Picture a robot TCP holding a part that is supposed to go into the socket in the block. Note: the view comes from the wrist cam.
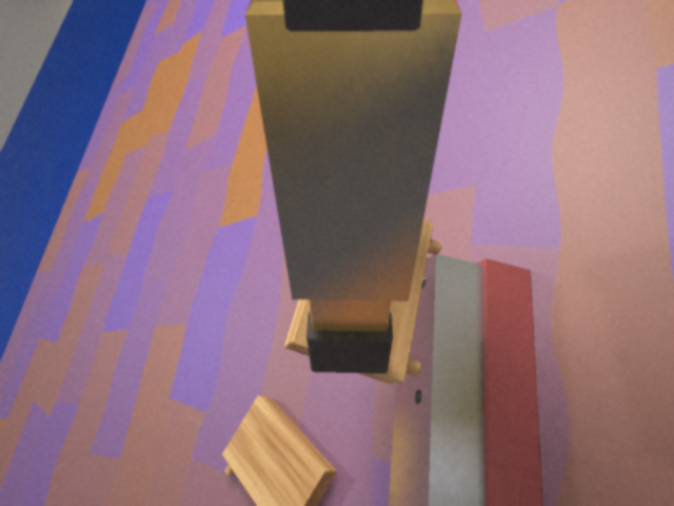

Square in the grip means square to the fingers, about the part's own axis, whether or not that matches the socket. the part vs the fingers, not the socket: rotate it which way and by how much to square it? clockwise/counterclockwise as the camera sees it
counterclockwise, 17°
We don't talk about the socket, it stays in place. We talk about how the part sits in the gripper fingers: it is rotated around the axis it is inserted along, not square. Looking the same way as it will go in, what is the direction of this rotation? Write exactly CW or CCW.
CW
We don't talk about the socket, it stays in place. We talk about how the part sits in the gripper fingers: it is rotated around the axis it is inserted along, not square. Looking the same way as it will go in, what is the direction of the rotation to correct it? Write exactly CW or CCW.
CCW
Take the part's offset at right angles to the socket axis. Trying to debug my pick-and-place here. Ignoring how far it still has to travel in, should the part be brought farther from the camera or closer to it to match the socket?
Farther
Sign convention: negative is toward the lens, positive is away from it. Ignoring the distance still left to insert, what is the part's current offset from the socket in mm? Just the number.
-21.2
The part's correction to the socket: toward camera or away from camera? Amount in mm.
Away from camera, 21.2 mm.
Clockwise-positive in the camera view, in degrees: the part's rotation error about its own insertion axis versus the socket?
-2°
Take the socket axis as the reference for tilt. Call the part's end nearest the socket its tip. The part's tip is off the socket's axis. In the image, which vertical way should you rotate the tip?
Up
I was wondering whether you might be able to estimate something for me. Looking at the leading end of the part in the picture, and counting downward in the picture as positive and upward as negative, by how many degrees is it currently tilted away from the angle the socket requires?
+9°
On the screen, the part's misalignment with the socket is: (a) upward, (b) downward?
(a) upward
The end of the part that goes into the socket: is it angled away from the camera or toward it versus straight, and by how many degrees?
Toward the camera, 2°
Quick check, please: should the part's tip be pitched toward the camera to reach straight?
No
